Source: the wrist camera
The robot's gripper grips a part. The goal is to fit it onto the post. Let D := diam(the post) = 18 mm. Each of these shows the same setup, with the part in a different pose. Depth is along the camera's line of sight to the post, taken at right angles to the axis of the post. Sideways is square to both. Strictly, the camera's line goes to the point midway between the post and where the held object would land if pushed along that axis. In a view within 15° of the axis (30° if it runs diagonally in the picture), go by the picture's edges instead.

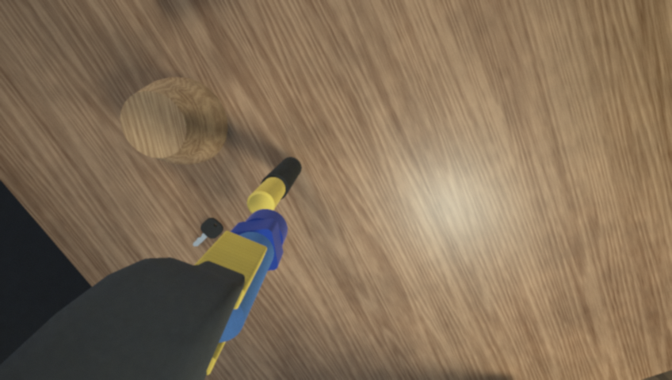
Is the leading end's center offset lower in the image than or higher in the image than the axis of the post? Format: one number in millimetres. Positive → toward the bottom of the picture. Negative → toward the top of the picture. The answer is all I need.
5.5
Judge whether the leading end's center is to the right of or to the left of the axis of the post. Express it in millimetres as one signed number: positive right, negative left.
10.1
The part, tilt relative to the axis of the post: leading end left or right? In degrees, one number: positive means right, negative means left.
-1
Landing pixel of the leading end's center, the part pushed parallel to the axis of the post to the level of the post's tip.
(276, 213)
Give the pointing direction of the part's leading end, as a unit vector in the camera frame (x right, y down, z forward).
[0.01, -0.26, 0.97]

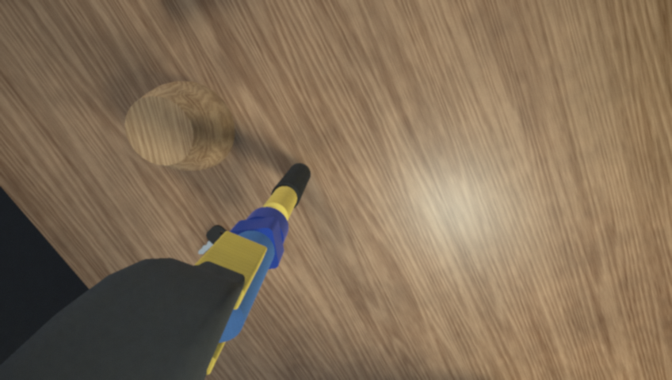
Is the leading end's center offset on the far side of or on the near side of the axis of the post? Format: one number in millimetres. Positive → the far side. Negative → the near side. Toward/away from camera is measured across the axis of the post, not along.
-0.3
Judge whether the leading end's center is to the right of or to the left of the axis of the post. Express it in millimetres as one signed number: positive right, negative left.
0.2
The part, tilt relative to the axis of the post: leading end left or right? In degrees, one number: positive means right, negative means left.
0
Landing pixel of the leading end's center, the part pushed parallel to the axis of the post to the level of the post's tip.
(273, 216)
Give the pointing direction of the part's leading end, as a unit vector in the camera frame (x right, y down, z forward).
[0.02, -0.28, 0.96]

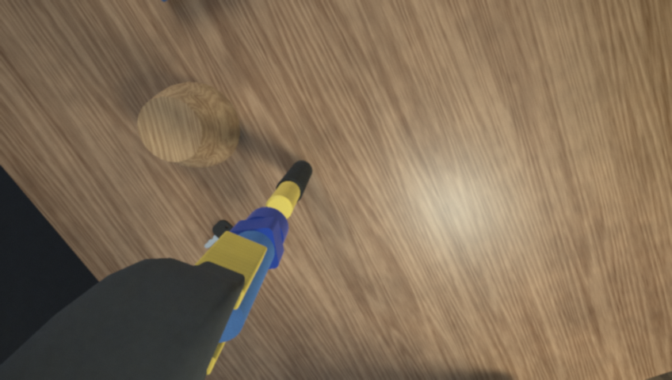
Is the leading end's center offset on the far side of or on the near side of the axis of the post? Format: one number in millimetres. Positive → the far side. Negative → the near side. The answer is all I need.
0.0
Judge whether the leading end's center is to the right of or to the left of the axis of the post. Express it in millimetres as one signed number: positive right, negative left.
0.0
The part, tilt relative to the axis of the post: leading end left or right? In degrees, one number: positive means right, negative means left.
0
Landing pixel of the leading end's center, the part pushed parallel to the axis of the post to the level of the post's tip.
(278, 209)
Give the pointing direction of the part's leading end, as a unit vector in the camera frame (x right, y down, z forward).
[0.02, -0.28, 0.96]

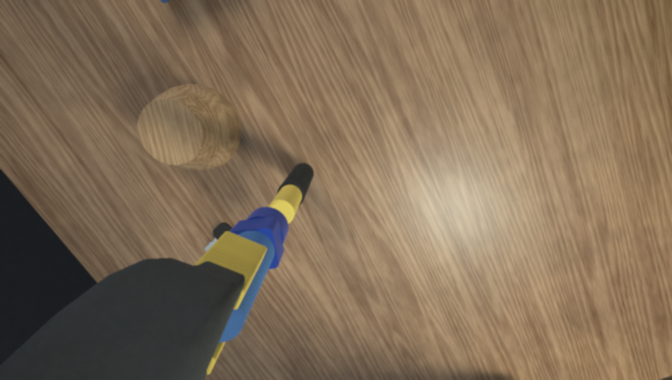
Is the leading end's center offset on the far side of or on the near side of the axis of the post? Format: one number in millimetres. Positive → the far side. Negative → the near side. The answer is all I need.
-0.8
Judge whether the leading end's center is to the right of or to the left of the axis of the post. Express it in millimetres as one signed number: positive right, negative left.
-2.6
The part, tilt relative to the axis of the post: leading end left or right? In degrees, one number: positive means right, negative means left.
0
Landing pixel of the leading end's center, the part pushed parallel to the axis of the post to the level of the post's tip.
(277, 210)
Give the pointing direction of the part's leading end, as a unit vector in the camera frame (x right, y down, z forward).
[0.02, -0.28, 0.96]

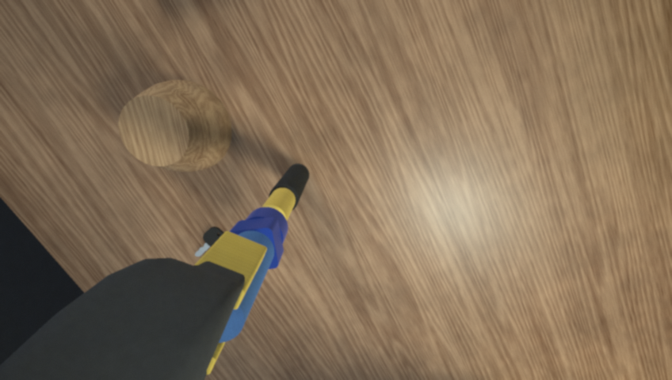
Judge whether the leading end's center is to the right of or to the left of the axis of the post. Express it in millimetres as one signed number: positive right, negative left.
0.2
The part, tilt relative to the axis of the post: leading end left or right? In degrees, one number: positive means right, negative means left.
0
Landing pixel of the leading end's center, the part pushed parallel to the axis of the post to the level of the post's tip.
(270, 220)
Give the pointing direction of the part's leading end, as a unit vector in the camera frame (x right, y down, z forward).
[0.01, -0.28, 0.96]

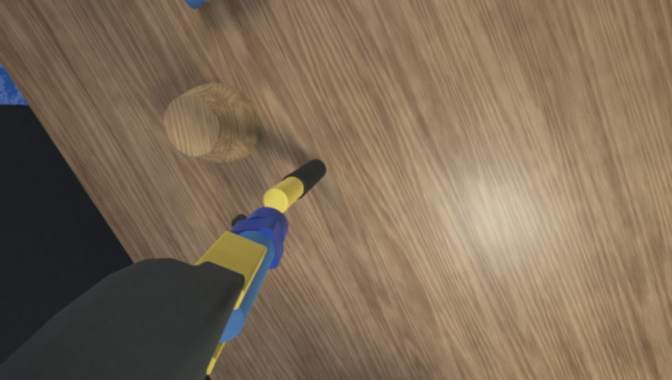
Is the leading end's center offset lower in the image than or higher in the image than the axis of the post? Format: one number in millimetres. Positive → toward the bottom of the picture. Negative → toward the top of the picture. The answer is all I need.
4.1
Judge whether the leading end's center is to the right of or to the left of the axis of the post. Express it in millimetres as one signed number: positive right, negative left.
8.0
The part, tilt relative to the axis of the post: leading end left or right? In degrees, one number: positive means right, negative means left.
-9
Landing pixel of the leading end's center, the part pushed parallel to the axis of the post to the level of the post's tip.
(286, 208)
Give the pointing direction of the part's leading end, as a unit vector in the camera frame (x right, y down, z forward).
[0.02, -0.28, 0.96]

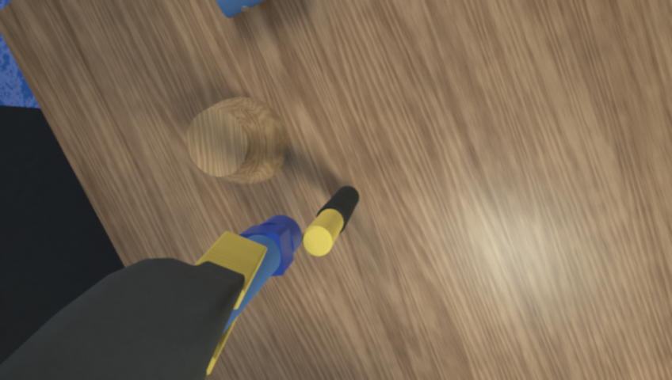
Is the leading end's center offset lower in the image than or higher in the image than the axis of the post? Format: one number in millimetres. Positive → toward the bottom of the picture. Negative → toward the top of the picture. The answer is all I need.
-3.2
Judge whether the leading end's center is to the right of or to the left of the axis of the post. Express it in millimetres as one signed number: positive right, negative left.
-19.7
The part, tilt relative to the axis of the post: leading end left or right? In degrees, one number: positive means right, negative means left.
-1
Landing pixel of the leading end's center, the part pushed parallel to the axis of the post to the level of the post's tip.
(282, 234)
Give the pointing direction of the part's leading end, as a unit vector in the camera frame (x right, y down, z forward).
[0.18, -0.19, 0.97]

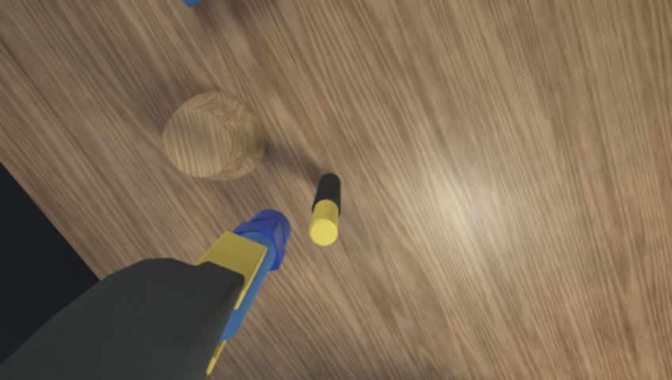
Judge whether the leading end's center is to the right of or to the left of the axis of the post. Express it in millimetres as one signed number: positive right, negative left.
-30.0
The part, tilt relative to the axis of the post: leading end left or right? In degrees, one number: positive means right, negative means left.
2
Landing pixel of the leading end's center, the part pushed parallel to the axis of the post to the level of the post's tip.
(275, 221)
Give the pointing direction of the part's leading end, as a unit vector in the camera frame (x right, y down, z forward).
[0.05, -0.25, 0.97]
